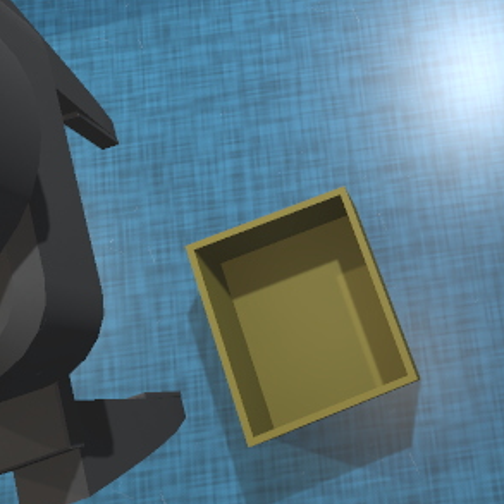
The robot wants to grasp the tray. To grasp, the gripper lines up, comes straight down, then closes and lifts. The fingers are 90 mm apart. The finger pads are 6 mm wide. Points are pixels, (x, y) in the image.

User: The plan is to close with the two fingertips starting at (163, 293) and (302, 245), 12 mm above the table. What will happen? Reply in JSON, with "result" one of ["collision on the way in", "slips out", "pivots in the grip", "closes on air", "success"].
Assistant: {"result": "success"}
